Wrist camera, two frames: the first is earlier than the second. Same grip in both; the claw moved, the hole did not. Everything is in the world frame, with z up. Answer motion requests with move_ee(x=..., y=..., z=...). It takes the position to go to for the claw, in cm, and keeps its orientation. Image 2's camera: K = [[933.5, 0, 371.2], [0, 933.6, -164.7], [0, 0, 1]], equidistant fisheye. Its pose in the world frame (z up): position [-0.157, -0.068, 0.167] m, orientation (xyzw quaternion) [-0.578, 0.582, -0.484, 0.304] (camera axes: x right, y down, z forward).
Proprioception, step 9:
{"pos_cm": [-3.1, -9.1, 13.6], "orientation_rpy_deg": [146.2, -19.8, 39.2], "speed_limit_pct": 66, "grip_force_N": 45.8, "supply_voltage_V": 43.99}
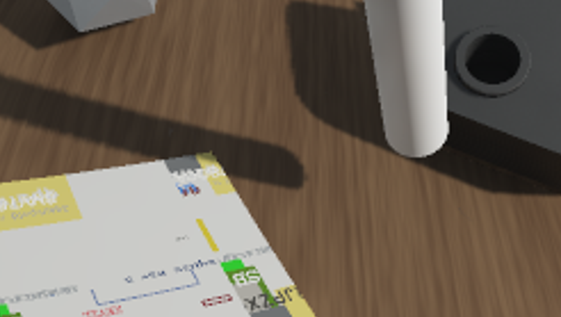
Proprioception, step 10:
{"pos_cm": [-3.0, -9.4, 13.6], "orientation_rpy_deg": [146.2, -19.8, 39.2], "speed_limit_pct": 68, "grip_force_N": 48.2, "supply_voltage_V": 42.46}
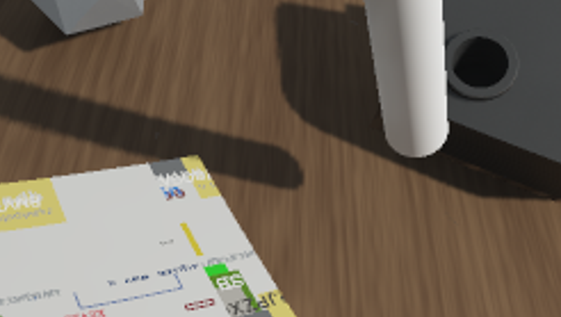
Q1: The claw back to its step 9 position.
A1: move_ee(x=-3.1, y=-9.1, z=13.6)
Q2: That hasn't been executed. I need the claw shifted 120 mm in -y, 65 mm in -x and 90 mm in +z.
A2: move_ee(x=-9.5, y=-21.4, z=22.6)
